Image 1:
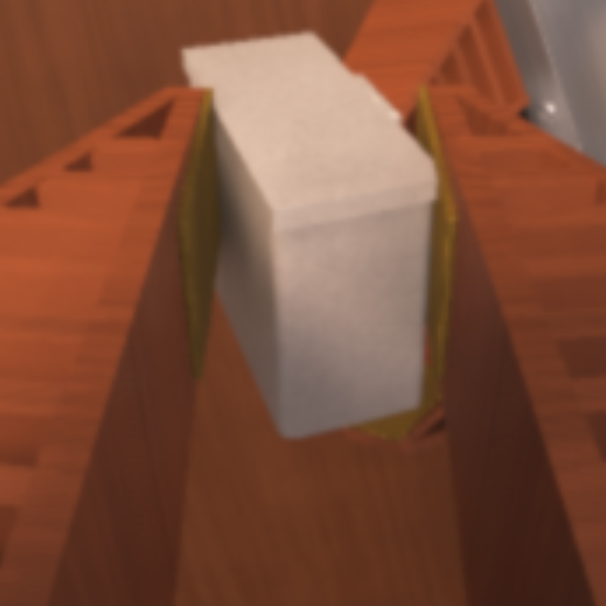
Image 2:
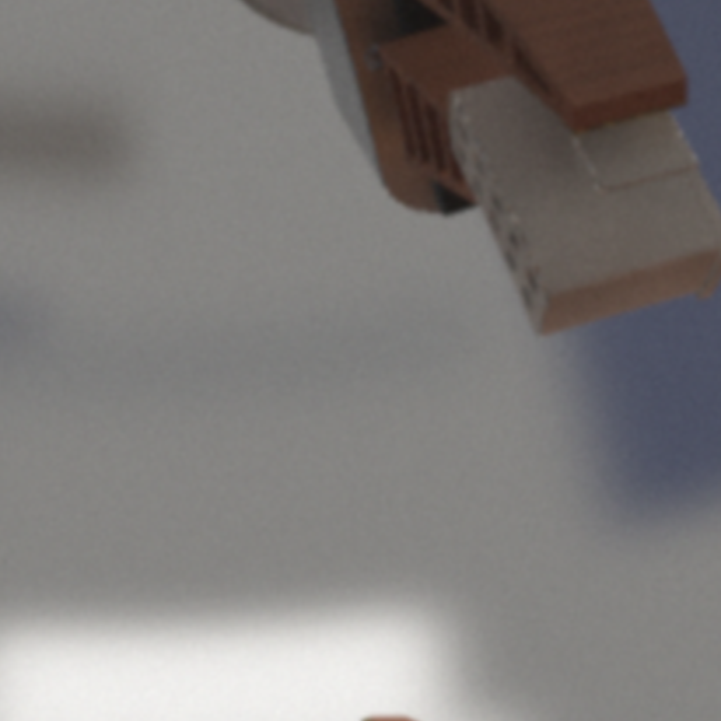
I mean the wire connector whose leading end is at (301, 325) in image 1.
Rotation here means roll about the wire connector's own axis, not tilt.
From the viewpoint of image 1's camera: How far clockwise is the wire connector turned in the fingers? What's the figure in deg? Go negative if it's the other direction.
-19
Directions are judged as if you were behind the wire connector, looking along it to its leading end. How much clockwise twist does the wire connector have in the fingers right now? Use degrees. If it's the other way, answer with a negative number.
-19
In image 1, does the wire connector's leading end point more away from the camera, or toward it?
Away
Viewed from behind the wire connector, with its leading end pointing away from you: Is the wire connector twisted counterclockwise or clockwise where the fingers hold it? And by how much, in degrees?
19 degrees counterclockwise
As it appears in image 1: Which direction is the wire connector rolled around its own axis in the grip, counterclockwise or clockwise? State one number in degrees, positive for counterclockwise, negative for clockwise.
19
